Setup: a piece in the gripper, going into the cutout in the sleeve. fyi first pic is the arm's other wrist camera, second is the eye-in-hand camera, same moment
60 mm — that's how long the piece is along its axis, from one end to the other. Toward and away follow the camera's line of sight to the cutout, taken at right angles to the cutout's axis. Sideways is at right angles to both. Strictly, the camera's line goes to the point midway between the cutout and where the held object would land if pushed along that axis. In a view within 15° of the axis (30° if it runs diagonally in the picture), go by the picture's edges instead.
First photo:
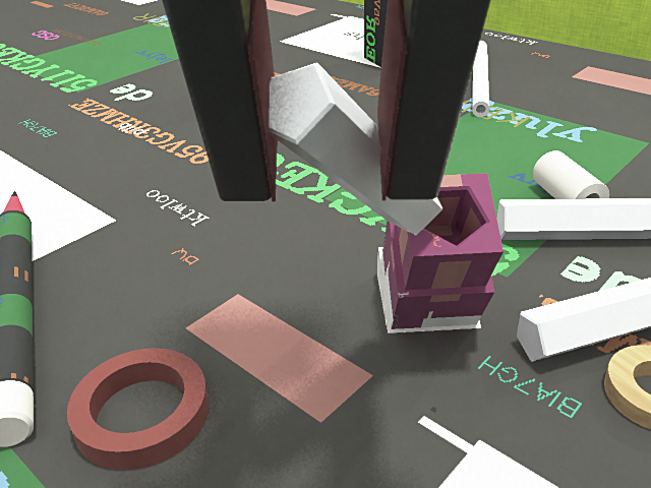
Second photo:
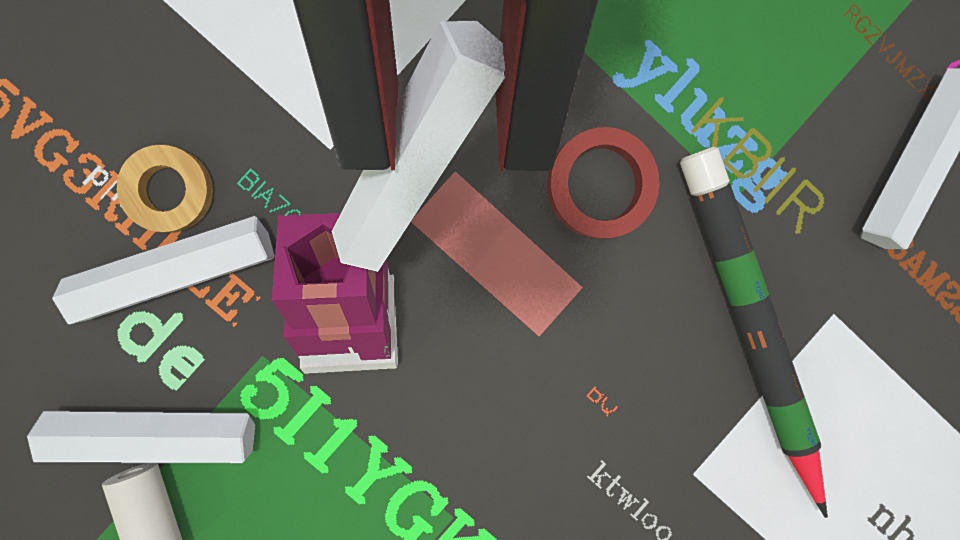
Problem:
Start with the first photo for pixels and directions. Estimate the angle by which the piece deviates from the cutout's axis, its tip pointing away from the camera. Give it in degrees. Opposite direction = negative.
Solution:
20
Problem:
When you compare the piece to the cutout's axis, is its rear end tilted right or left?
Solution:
left
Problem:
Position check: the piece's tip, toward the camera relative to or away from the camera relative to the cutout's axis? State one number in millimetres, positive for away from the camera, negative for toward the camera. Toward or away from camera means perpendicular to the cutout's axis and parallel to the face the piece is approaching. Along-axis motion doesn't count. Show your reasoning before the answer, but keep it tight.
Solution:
The first photo: tip at (414, 206), cutout at (451, 213)
The second photo: tip at (359, 247), cutout at (321, 254)
Let g be the gap along the axis, d the offset away from the first photo's camera, and s the offset to the right in the first photo
s ≈ -9.3 mm
In the first photo it looks -1.1 mm out along the axis: 0.53 g + 0.85 d + 0.05 s = -1.1
In the second photo it looks -1.9 mm out along the axis: 0.48 g - 0.65 d + 0.59 s = -1.9
Solving: g = 3.5 mm, d = -2.9 mm
Answer: -2.9
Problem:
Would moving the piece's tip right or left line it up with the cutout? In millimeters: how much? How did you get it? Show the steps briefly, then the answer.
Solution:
Tip at (414, 206), cutout at (451, 213)
Gap along the axis ≈ 3.4 mm
Pushed straight in, it lands at (412, 213)
Its miss has a component of 37.7 px left
Scale that way ≈ 4.05 px/mm
Offset = 37.7 / 4.05 = 9.3 mm
Answer: 9.3 mm right
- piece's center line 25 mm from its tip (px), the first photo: (375, 172)
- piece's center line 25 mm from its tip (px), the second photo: (399, 179)
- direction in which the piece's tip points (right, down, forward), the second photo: [-0.47, 0.55, 0.69]
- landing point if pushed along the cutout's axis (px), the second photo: (361, 254)
